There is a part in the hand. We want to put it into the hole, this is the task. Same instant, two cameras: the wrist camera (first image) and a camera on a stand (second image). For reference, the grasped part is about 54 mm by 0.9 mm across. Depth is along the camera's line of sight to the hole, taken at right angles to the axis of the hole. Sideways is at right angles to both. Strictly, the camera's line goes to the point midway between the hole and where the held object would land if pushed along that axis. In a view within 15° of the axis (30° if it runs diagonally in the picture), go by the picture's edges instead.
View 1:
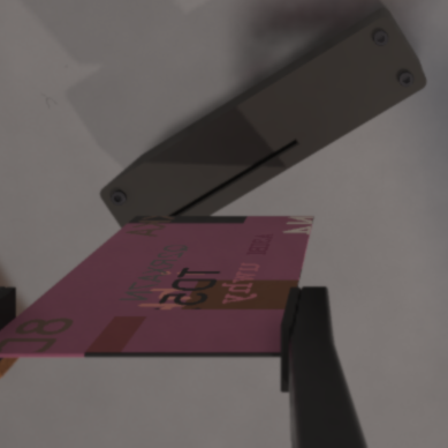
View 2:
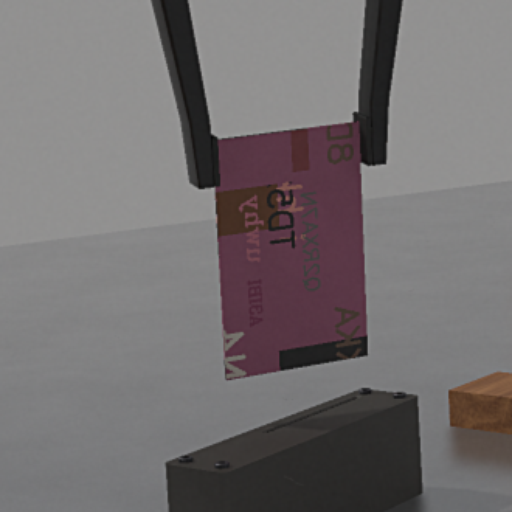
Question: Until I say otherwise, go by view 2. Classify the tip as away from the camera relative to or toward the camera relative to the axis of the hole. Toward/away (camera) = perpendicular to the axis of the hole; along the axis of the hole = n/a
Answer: Away
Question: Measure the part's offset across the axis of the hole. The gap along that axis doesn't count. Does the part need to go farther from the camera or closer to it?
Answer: Closer to the camera, by 3 mm.
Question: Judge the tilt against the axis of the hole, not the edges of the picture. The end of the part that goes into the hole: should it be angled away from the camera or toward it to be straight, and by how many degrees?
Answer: Toward the camera, 7.0°
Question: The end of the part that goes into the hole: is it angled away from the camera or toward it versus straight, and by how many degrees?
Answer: Away from the camera, 7.0°
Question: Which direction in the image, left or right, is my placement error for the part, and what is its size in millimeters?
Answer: Left, 5 mm
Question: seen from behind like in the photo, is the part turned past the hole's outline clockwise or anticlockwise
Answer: clockwise
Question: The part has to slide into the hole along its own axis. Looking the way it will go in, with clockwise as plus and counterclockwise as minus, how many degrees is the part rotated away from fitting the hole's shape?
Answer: +31.6°
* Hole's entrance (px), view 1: (226, 183)
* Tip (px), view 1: (224, 217)
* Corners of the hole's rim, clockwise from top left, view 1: (159, 221), (292, 141), (294, 144), (161, 225)
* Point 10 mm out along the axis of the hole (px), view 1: (219, 194)
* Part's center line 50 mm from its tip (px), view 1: (181, 278)
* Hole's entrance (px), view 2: (313, 413)
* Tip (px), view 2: (297, 367)
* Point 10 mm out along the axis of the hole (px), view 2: (311, 385)
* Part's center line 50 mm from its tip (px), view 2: (291, 231)
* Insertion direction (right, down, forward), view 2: [0.06, 0.99, 0.10]
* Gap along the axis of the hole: 16 mm
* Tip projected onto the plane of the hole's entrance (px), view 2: (300, 412)
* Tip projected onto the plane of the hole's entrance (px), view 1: (236, 198)
